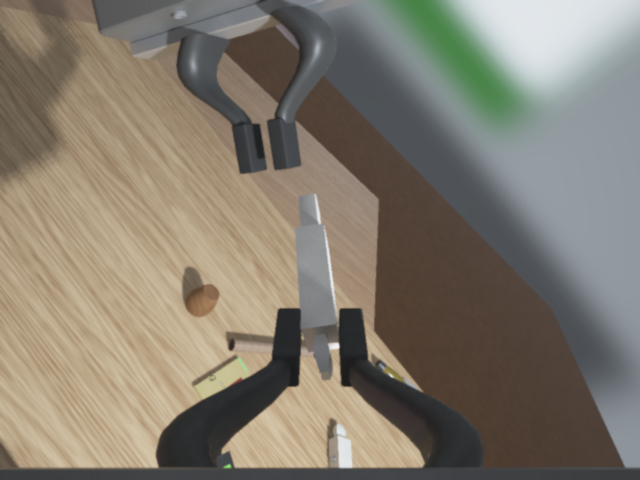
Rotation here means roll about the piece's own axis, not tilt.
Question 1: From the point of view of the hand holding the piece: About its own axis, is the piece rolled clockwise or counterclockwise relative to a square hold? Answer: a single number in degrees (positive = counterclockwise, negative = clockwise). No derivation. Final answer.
8
